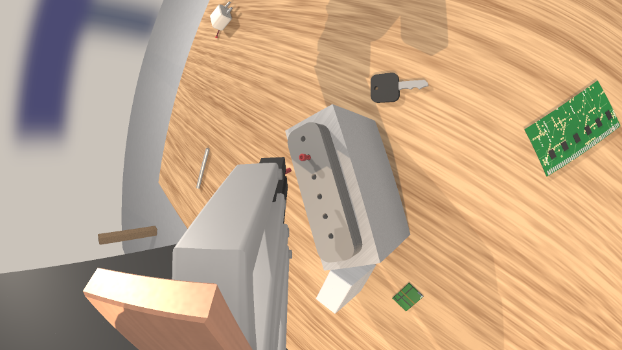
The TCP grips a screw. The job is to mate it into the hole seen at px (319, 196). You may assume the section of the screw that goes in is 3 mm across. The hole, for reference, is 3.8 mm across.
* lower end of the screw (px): (290, 169)
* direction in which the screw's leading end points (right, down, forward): [0.72, -0.37, 0.59]
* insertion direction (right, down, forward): [0.59, -0.05, 0.81]
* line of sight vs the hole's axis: 35 degrees
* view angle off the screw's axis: 58 degrees
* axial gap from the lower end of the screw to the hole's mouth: 0.0159 m
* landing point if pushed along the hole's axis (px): (305, 169)
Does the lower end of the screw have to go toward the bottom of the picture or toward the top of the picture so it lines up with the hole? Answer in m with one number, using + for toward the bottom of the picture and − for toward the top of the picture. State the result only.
0.0186
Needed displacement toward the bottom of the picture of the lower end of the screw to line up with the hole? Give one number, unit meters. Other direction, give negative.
0.0186
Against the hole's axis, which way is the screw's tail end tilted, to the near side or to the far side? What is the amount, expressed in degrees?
Hard to tell from this view: probably between 6 degrees to the far side and 68 degrees to the far side. I'd look again from closer, or from another side.
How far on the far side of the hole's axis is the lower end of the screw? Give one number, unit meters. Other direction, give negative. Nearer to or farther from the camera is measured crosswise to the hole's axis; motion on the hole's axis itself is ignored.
0.0087
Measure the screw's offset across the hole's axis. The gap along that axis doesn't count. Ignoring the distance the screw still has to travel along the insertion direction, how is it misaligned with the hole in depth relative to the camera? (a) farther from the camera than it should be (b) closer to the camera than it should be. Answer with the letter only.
a
